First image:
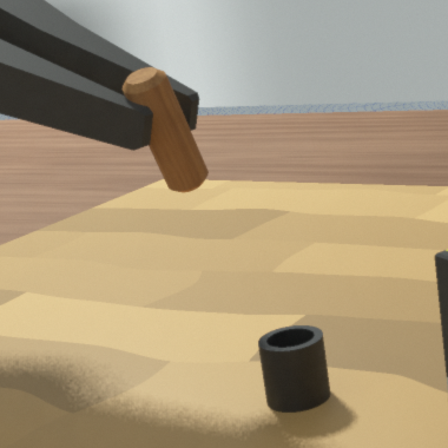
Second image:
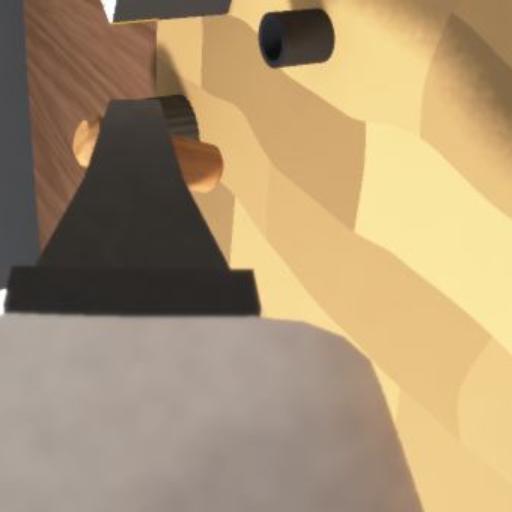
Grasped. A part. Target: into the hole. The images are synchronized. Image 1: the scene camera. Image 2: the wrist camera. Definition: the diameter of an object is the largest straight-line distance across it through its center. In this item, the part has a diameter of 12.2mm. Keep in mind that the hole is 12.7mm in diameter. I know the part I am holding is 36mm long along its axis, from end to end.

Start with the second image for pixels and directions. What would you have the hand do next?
Swing the part's tail end 20.3 deg down in the image and 8.4 deg farther from the camera, pivoting on its leading end. Shift the part 33.1 mm up in the image and 28.8 mm farther from the camera. Then guide it straight in.
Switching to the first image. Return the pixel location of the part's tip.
(190, 183)
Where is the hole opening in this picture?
(290, 337)
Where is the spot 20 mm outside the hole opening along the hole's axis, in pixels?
(280, 266)
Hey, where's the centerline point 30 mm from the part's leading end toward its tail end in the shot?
(150, 95)
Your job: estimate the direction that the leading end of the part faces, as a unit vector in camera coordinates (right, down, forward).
[0.22, 0.79, 0.57]
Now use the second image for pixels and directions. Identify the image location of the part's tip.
(214, 170)
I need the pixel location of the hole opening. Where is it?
(271, 40)
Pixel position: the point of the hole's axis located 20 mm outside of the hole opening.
(211, 46)
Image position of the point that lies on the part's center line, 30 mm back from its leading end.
(105, 144)
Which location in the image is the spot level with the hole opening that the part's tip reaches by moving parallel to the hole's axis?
(336, 148)
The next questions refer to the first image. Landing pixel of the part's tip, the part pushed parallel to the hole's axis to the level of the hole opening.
(209, 302)
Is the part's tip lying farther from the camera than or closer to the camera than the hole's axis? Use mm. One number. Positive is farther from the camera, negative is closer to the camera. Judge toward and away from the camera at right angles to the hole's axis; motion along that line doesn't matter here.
38.8
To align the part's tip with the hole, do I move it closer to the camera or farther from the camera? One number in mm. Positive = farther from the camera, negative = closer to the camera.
-38.8
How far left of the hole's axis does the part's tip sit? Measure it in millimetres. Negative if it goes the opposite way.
20.5
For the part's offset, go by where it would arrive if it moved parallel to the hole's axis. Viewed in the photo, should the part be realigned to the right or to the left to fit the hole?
Right
